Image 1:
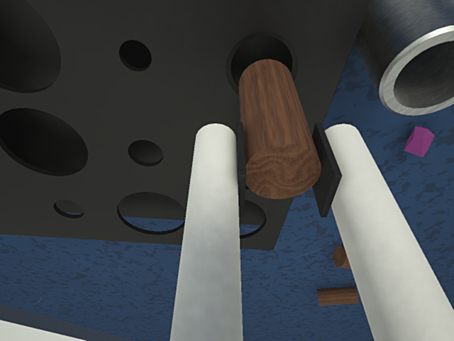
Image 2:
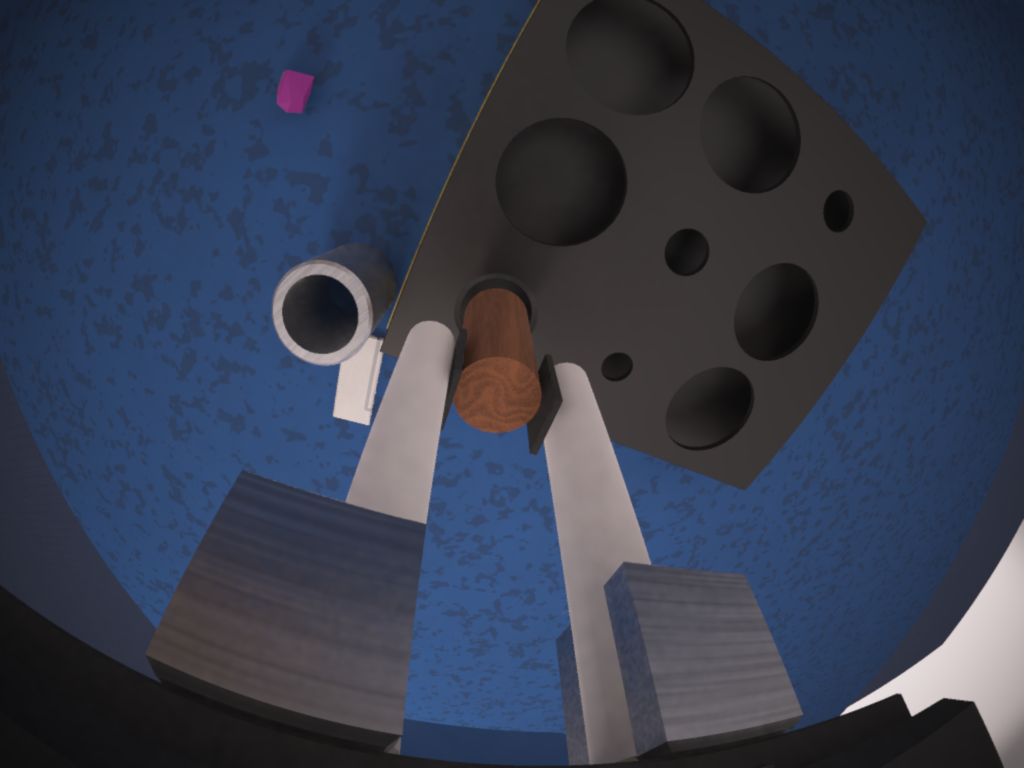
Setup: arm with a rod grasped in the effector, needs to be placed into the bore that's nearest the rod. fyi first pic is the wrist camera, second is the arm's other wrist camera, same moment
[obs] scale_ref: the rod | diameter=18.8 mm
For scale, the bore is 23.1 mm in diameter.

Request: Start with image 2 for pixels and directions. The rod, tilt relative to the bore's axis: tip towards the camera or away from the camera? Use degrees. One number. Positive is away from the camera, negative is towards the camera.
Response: 0.0

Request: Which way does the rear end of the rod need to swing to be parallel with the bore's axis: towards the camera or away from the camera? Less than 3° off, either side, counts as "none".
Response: none

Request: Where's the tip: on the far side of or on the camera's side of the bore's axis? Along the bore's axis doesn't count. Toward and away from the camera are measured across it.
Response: camera's side
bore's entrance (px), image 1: (261, 69)
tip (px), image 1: (265, 85)
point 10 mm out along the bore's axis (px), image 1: (264, 82)
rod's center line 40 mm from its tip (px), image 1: (279, 160)
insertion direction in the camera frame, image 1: [0.00, -0.69, 0.73]
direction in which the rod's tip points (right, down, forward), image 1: [0.00, -0.69, 0.73]
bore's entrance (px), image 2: (496, 313)
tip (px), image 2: (496, 318)
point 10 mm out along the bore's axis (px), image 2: (496, 325)
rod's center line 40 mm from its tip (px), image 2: (496, 385)
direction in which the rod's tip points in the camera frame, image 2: [-0.04, -0.50, 0.87]
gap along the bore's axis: 8.7 mm
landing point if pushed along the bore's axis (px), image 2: (495, 308)
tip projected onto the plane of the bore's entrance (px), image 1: (263, 74)
